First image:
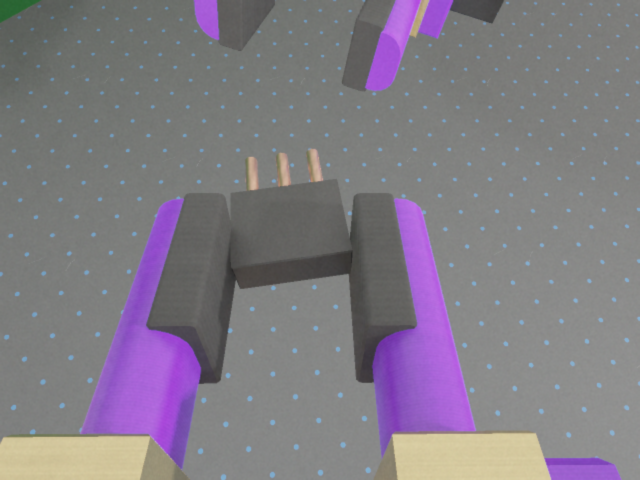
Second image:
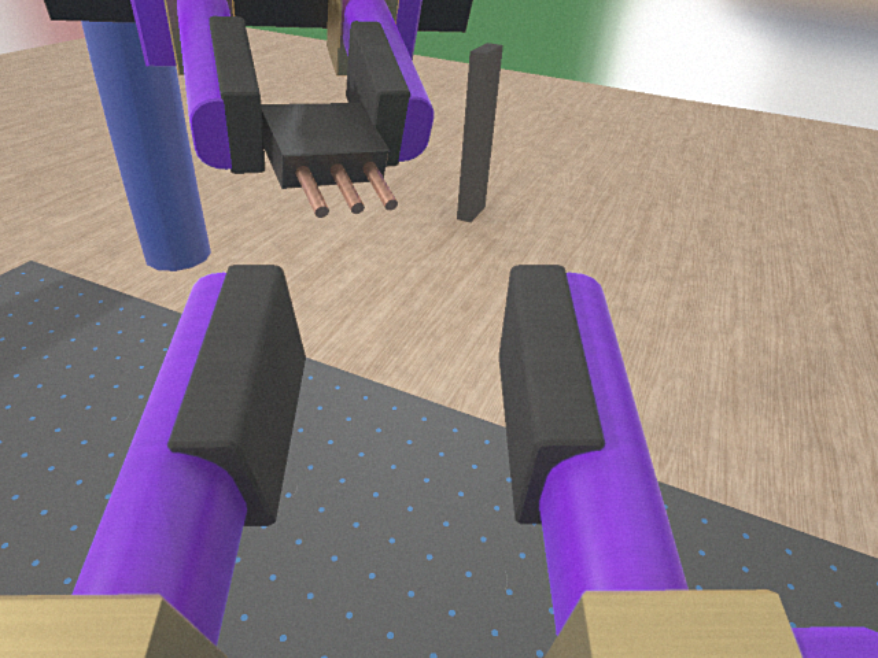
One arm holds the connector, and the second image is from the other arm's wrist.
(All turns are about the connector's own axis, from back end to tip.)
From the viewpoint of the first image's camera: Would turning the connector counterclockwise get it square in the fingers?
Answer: no

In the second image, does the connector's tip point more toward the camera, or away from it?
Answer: toward
